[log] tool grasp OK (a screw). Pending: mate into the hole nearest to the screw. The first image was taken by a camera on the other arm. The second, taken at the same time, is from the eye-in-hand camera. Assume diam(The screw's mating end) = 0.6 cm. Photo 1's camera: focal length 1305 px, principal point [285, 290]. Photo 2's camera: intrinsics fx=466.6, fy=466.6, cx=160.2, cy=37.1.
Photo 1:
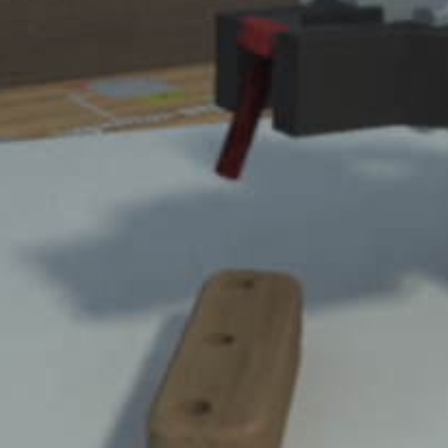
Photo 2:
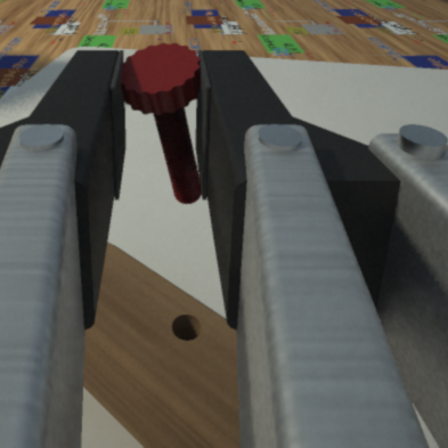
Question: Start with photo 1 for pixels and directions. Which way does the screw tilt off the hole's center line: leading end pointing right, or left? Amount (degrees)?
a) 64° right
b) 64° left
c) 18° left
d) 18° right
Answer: c
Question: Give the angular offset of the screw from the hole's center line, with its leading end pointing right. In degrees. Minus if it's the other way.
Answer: -18
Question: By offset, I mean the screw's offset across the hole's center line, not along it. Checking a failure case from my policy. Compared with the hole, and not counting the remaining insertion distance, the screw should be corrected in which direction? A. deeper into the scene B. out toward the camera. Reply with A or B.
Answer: B
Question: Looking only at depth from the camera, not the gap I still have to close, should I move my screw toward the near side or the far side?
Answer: Toward the near side.
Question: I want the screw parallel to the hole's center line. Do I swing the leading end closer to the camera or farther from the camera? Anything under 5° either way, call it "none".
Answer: none
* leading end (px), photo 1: [226, 174]
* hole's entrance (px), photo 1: [218, 339]
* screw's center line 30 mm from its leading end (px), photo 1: [272, 42]
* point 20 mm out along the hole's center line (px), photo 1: [218, 255]
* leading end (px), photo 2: [188, 193]
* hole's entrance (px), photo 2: [186, 327]
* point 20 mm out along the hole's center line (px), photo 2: [187, 257]
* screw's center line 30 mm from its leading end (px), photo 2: [161, 79]
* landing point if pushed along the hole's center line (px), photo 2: [186, 335]
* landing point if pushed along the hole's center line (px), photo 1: [226, 337]
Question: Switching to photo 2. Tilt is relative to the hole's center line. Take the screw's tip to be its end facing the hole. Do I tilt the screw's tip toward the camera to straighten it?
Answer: Yes.
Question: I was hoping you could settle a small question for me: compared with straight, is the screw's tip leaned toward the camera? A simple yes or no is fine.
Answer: No
